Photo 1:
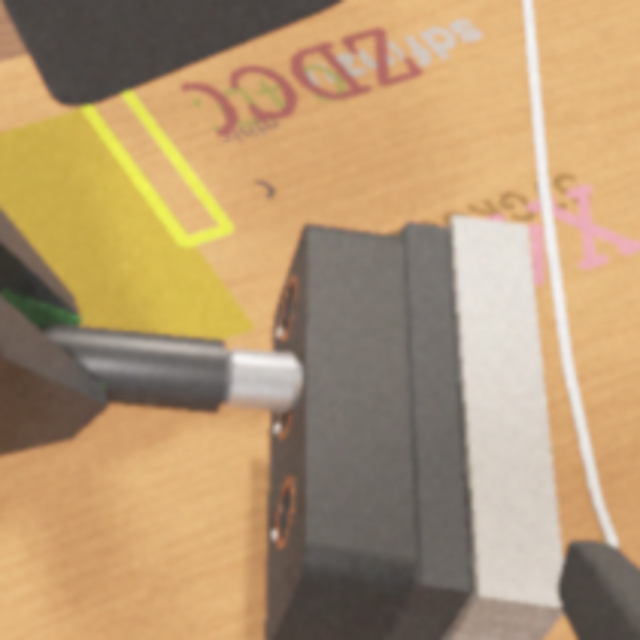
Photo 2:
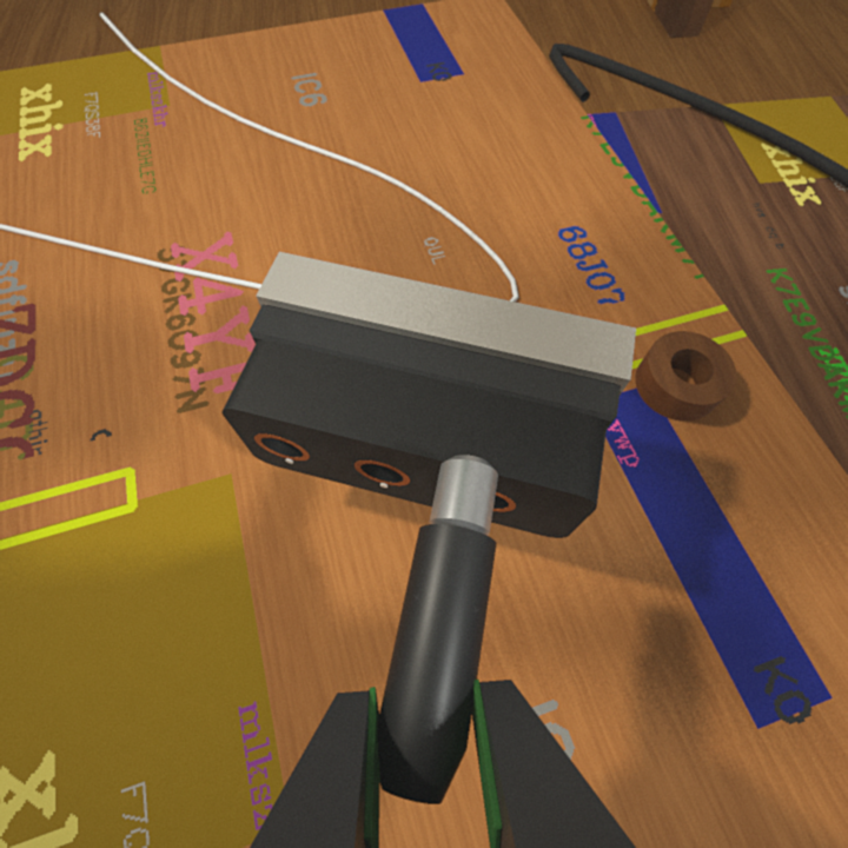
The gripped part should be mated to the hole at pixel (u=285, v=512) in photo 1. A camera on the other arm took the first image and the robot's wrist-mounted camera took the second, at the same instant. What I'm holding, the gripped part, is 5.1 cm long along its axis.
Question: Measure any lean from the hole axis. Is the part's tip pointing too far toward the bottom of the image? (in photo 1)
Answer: No
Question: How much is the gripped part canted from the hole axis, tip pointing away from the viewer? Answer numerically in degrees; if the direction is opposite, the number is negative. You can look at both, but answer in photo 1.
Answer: 2
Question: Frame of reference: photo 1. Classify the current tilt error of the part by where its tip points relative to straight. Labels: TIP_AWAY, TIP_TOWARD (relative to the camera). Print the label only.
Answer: TIP_AWAY
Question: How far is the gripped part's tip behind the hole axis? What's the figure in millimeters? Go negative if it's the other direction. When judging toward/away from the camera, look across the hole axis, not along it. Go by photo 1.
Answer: -22.8
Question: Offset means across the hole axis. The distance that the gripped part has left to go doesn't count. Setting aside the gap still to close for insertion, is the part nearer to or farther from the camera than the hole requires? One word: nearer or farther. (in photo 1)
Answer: nearer
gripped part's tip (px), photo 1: (297, 384)
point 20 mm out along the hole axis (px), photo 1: (183, 498)
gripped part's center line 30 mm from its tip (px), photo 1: (131, 368)
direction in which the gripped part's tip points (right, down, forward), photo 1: [1.00, 0.09, -0.01]
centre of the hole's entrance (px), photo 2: (486, 500)
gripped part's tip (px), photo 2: (470, 463)
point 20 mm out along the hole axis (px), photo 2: (467, 581)
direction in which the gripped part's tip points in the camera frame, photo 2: [0.20, -0.88, 0.44]
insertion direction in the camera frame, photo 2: [0.26, -0.87, 0.43]
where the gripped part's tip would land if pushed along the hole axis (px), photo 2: (476, 438)
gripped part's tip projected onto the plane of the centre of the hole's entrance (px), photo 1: (326, 388)
